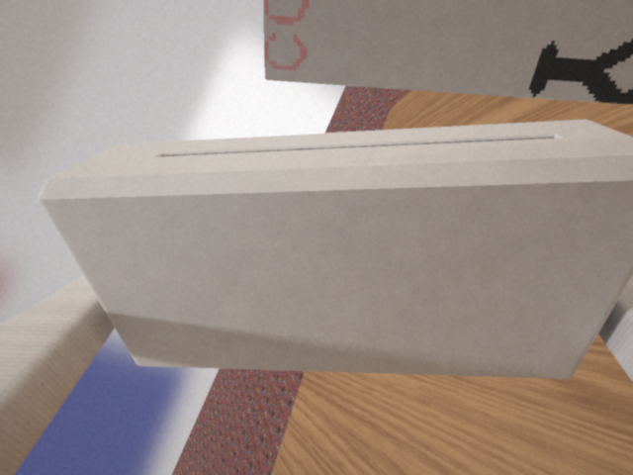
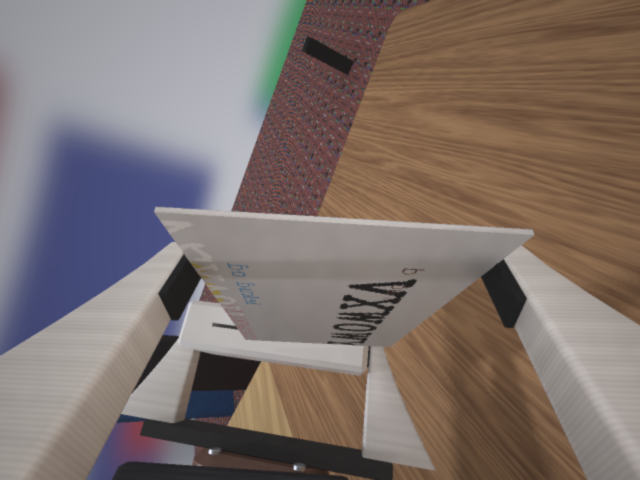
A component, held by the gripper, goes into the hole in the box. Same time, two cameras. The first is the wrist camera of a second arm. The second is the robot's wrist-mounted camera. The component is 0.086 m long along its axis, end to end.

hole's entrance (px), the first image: (344, 146)
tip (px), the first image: (497, 95)
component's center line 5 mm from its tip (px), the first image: (512, 45)
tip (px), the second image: (318, 342)
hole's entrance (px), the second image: (276, 332)
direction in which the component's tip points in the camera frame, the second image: [-0.05, 0.48, 0.88]
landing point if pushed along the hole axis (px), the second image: (319, 344)
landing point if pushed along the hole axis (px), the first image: (487, 144)
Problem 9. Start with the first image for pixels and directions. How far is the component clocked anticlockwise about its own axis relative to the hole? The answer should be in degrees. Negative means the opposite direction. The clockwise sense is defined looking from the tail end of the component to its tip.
6
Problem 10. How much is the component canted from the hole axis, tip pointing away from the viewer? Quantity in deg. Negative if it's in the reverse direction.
-6
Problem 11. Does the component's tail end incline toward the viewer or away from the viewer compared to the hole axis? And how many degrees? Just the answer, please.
away, 6°
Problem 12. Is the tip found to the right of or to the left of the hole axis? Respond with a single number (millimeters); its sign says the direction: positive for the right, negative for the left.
18
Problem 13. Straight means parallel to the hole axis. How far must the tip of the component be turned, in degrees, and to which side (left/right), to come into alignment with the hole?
6 degrees, right
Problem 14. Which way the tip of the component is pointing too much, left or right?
It points too much to the left.
